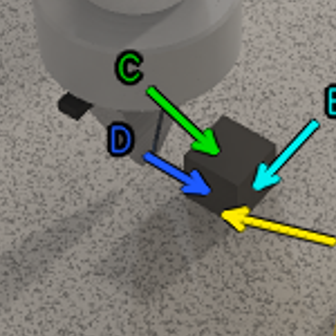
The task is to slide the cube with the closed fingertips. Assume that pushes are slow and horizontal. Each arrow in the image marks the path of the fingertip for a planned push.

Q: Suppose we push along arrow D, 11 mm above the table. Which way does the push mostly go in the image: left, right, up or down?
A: right

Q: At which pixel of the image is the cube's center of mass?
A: (230, 170)

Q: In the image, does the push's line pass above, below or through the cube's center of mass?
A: Below it

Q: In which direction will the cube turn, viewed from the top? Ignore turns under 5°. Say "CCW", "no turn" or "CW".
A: CCW
